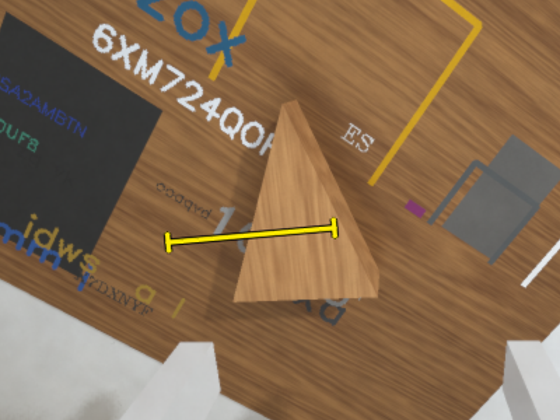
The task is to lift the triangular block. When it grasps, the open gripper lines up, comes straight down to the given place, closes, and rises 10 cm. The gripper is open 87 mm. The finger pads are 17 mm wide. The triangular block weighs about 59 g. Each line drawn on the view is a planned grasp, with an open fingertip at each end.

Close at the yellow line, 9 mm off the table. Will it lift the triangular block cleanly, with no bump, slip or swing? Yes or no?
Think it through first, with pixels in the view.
Open fingertips: [168, 242] and [334, 227]
Way in: a finger hits the triangular block at [344, 230].
Answer: No
